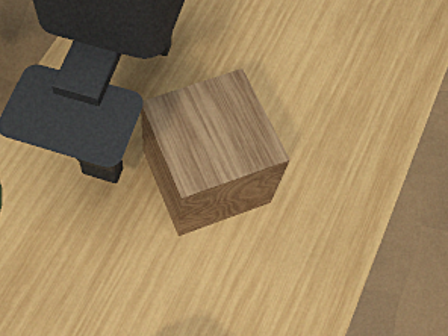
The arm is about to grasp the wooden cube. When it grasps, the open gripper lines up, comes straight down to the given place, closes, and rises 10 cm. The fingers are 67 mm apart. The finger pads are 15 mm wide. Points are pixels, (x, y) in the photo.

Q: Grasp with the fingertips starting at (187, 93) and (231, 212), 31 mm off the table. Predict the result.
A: It's held firmly, and lifts cleanly.
